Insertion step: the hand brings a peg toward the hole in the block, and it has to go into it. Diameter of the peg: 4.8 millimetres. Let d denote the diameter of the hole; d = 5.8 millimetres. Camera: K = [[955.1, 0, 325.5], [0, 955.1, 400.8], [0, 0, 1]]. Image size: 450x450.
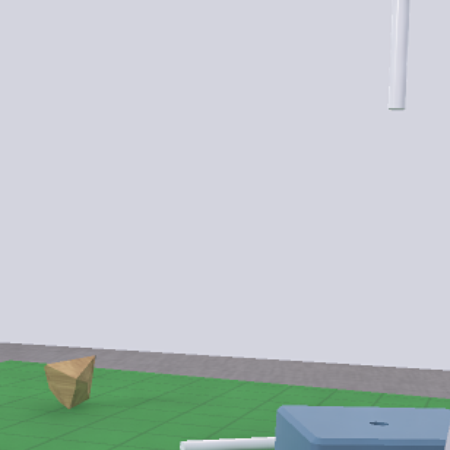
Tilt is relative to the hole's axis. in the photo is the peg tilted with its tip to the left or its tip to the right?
right
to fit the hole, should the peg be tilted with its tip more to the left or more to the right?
left
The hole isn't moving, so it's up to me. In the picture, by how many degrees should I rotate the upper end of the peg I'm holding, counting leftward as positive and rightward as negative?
-2°
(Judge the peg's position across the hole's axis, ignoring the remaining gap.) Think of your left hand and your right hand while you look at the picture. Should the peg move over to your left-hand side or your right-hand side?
It should move over to the right-hand side.
